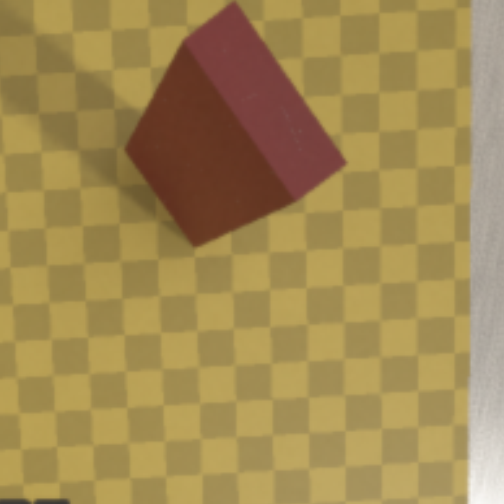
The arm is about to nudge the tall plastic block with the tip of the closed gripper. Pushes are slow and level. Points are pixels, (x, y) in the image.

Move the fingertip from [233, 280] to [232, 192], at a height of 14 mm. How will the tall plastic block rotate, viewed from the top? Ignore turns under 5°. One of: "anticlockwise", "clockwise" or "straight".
anticlockwise
